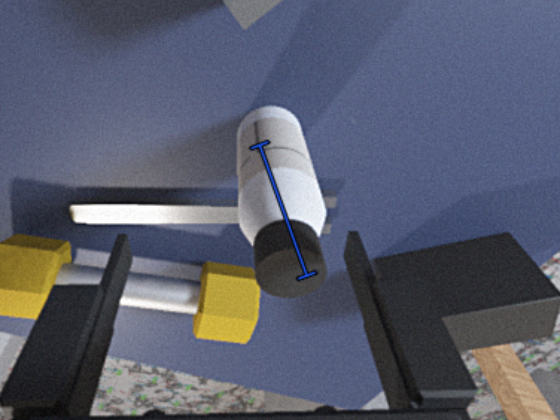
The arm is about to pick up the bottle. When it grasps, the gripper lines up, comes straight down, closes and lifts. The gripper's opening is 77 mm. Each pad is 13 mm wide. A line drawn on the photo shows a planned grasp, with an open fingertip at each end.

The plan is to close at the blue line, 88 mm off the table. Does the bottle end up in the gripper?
Yes
